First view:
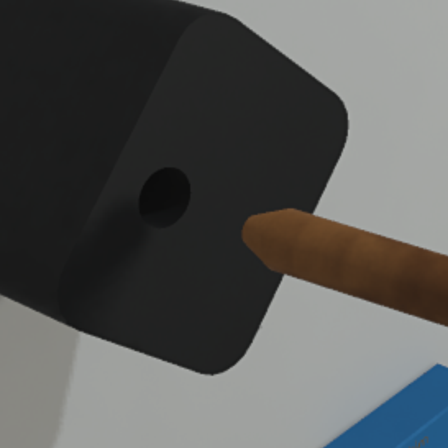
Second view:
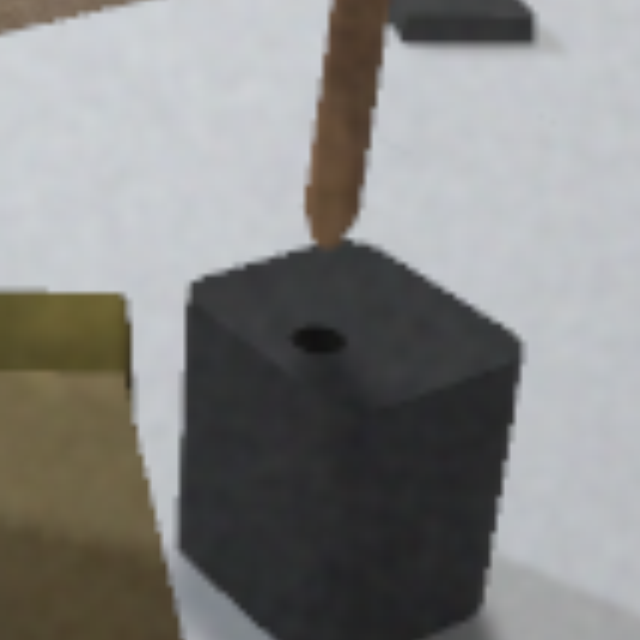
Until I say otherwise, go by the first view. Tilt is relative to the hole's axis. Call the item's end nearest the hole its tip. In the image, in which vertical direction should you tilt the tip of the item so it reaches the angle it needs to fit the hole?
Up
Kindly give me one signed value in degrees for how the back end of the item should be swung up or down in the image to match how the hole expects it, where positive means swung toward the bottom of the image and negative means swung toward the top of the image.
+3°
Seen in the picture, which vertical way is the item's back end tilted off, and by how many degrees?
Up, 3°
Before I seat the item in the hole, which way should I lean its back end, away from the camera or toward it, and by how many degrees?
Toward the camera, by 8 degrees.
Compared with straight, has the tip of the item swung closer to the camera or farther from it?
closer
